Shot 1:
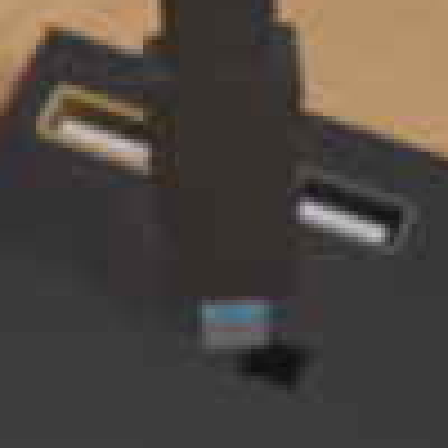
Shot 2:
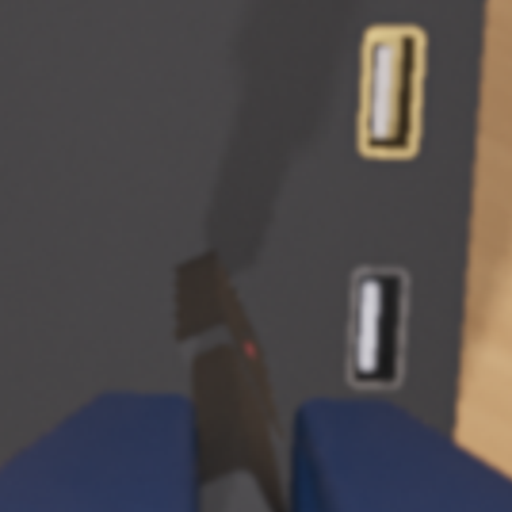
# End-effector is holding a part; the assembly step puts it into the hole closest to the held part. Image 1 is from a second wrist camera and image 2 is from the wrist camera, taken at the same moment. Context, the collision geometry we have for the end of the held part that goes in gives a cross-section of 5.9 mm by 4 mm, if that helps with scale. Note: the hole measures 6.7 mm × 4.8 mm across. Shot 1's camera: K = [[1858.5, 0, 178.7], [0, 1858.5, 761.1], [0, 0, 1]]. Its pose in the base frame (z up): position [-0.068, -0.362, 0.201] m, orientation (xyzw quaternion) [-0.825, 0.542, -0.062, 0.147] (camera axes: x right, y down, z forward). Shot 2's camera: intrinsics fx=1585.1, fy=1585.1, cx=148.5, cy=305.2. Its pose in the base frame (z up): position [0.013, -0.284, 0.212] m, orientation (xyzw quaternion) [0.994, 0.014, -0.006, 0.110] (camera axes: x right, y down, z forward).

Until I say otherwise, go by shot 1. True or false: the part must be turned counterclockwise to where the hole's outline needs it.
False
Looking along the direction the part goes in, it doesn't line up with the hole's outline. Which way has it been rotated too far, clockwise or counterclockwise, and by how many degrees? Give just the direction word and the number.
counterclockwise 27
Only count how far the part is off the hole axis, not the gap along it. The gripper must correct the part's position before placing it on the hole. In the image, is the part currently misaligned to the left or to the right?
To the left
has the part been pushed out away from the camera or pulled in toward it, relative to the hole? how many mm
pushed out away from the camera, 2.2 mm
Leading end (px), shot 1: (234, 329)
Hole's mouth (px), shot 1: (270, 360)
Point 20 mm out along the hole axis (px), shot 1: (268, 242)
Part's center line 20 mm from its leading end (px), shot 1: (228, 206)
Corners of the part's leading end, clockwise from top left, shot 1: (203, 314), (263, 309), (266, 345), (205, 350)
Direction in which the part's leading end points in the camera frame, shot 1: [0.06, 0.31, 0.95]
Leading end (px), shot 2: (217, 293)
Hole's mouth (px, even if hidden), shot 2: (210, 323)
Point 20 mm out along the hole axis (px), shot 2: (215, 370)
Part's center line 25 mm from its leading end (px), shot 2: (224, 350)
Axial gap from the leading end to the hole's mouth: 2.4 mm
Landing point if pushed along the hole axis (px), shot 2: (216, 289)
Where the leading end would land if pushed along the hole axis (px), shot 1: (235, 342)
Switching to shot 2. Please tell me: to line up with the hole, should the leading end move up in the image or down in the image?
Down
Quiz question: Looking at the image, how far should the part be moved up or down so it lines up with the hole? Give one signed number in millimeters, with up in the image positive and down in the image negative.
-3.9 mm
